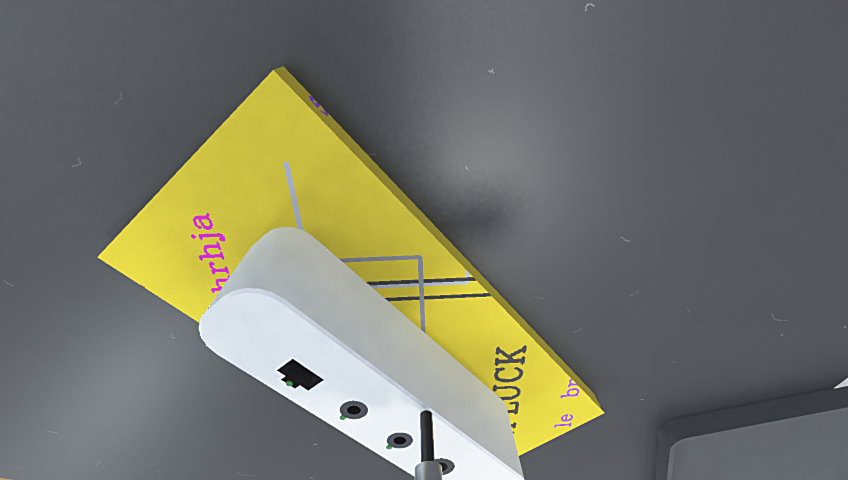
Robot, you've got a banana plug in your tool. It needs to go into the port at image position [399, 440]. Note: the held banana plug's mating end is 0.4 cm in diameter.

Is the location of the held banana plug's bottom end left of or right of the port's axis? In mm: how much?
right, 8.7 mm
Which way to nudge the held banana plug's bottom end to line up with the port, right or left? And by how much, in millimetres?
left, 8.7 mm
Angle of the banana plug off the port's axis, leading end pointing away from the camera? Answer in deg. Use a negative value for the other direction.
0
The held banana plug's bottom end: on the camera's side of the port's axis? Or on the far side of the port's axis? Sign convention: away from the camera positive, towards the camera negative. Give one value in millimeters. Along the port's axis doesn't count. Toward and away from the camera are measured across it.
-16.2
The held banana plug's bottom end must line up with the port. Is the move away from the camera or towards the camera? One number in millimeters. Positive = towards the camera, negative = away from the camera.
-16.2
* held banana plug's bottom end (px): (426, 412)
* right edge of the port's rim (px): (406, 440)
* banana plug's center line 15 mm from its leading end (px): (427, 458)
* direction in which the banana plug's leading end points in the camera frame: [-0.05, -0.49, 0.87]
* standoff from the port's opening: 1.4 mm
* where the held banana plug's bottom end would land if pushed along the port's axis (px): (425, 408)
